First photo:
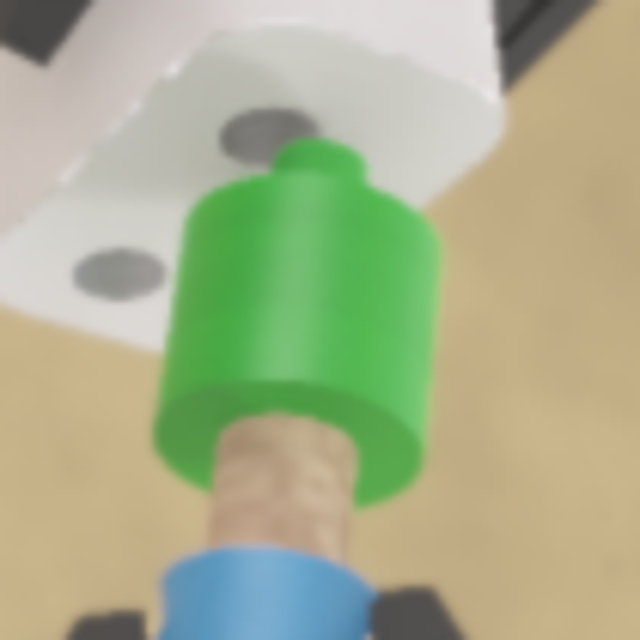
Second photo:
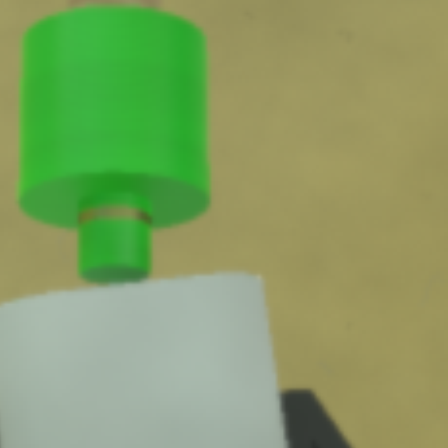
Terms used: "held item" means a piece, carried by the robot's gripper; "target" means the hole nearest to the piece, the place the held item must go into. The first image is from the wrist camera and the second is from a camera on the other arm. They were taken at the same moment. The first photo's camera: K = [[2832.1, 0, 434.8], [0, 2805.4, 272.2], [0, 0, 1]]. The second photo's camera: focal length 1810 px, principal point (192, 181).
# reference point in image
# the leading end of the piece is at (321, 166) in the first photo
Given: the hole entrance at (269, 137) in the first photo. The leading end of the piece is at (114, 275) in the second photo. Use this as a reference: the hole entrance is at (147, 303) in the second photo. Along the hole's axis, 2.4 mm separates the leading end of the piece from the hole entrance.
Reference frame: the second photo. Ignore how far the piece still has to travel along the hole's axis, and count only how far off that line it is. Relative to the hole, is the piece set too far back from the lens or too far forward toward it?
Too far forward toward the lens, 2.0 mm.
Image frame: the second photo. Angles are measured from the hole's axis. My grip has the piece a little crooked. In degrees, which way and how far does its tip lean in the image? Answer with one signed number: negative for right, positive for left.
7°
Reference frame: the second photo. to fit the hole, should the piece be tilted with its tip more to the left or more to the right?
right
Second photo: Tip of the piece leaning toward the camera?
Yes
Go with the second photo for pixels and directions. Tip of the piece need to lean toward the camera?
No
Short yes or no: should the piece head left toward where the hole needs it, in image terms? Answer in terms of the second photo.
No
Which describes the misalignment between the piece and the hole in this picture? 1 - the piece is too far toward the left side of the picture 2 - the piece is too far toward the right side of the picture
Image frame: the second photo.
1
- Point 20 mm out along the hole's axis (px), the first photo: (289, 410)
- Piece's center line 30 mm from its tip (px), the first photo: (270, 593)
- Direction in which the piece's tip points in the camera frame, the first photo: [0.07, -0.83, 0.55]
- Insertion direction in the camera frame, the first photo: [-0.09, -0.83, 0.54]
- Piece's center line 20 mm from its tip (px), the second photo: (114, 50)
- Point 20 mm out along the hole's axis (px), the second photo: (116, 73)
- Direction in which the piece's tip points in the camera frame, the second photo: [0.01, 0.94, -0.33]
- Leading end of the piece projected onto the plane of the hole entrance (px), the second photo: (117, 303)
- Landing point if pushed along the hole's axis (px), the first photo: (319, 135)
